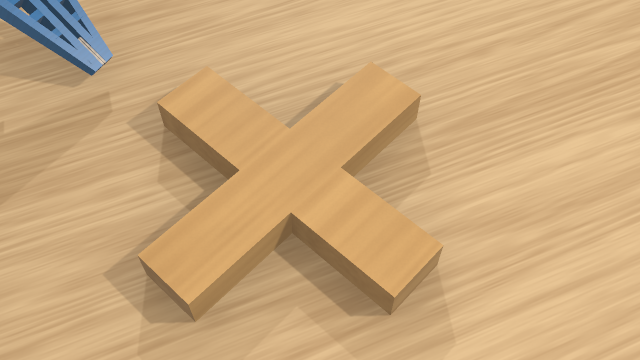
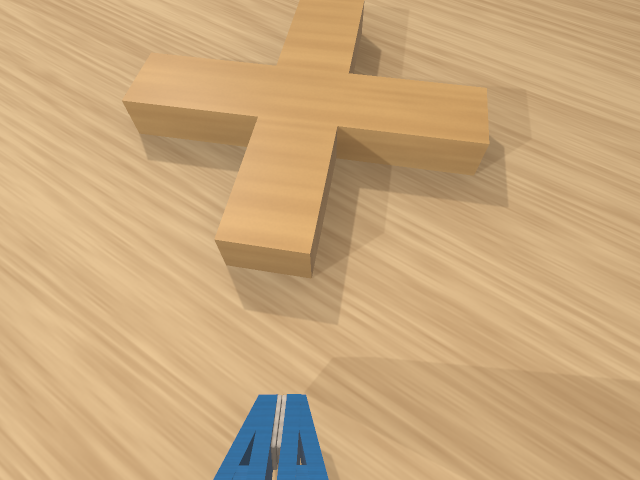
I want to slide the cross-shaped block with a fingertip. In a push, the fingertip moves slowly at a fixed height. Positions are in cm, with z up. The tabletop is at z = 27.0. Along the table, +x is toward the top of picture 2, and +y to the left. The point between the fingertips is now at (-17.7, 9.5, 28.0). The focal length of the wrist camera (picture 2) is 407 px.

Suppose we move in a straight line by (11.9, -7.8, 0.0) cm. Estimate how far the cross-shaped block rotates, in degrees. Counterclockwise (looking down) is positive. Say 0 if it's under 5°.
27

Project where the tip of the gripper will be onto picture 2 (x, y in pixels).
(498, 79)

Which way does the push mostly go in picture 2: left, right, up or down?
up

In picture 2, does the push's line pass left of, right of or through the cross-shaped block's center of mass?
Right of it

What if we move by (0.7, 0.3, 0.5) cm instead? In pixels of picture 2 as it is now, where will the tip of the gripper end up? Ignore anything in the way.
(271, 369)

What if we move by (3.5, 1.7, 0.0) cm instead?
(229, 276)
